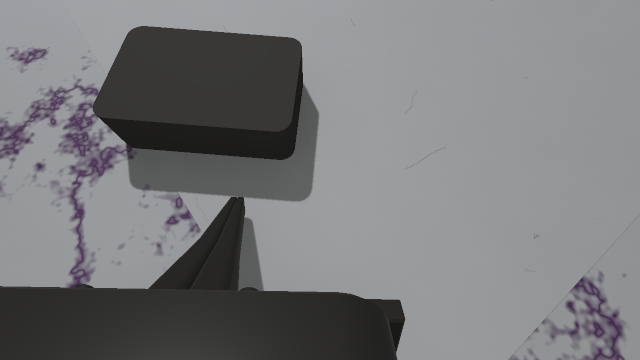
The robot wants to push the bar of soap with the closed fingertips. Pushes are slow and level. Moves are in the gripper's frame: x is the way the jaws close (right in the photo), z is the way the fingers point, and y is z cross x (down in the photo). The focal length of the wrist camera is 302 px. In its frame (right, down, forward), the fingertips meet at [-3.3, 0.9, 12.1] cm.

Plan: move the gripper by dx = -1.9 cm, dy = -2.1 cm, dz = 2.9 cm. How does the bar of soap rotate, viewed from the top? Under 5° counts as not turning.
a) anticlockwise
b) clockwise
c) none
b

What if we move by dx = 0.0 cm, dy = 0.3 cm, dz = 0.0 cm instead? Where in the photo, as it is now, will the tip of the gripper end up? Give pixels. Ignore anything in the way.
[239, 209]
